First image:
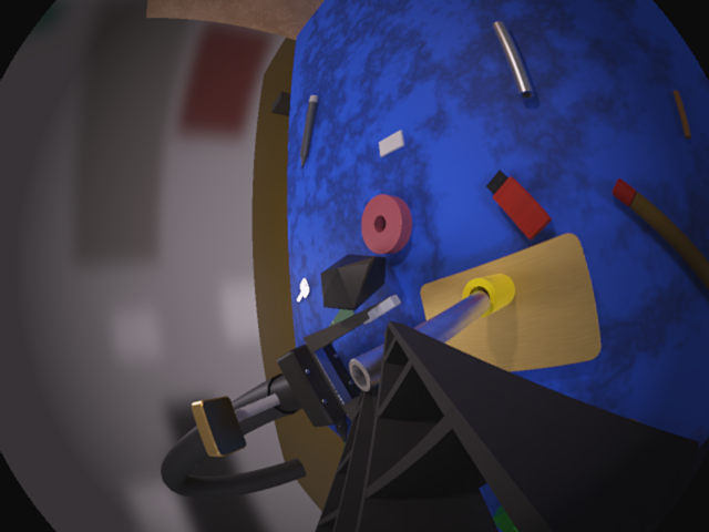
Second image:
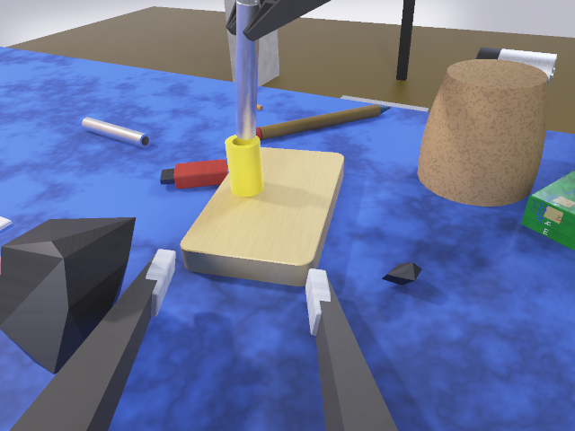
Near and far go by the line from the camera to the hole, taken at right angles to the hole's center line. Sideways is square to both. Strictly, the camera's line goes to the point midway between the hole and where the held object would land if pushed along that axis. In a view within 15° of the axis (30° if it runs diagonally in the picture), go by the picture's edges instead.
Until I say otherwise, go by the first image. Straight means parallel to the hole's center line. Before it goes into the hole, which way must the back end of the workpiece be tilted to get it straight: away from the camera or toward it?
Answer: The back end must be tilted 7° toward the camera.
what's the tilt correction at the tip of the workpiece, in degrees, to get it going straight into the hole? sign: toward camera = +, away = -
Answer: -7°
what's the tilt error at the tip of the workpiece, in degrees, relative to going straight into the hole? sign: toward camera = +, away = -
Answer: +7°
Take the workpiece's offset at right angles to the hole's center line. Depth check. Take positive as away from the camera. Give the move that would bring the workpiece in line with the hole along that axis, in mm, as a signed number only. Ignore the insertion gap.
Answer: +1.4
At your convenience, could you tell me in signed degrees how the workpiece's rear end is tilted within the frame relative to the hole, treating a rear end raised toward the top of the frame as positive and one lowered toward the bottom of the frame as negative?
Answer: -8°
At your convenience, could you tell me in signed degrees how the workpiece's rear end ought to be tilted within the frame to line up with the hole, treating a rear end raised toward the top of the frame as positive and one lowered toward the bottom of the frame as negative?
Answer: +8°
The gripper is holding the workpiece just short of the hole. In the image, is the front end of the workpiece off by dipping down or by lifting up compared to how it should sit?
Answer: up
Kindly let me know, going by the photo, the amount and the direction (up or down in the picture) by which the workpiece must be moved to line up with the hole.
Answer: Up, 1.9 mm
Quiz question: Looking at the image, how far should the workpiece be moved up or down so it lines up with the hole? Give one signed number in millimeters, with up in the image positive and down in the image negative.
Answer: +1.9 mm
